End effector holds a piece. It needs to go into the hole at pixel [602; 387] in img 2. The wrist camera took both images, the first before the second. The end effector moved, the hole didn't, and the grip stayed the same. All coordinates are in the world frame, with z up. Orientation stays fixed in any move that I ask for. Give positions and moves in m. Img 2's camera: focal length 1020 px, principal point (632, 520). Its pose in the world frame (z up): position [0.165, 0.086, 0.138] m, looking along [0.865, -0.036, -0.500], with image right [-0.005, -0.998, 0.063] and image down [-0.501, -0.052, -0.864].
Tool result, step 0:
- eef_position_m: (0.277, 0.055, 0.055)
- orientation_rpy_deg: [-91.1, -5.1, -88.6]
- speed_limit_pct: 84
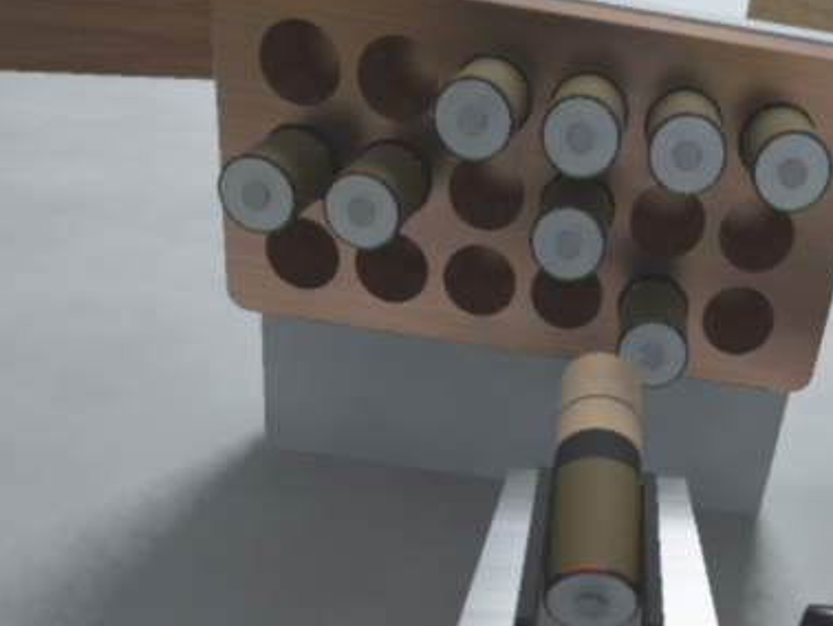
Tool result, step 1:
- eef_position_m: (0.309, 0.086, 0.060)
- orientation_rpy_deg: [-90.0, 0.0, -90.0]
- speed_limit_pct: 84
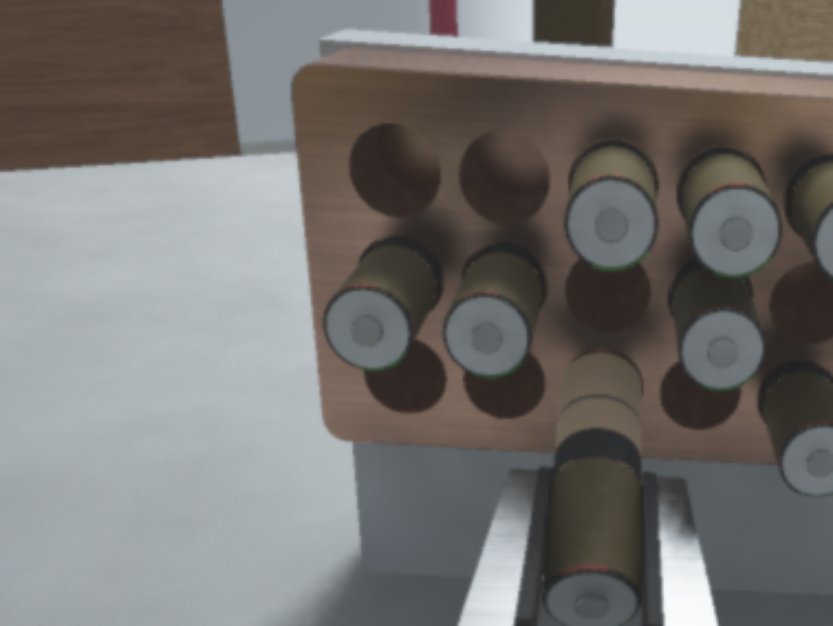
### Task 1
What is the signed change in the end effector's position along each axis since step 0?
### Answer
(0.032, 0.031, 0.005)
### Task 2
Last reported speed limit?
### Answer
84%
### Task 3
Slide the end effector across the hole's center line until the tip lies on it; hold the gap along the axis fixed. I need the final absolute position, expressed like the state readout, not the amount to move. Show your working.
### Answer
Now at (0.309, 0.086, 0.060)
Move by (0.000, 0.000, -0.006)
x: 0.309 + 0.000 = 0.309
y: 0.086 + 0.000 = 0.086
z: 0.060 - 0.006 = 0.054
Final answer: (0.309, 0.086, 0.054)
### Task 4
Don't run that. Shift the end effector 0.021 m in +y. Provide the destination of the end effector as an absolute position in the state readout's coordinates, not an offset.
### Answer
(0.309, 0.107, 0.060)
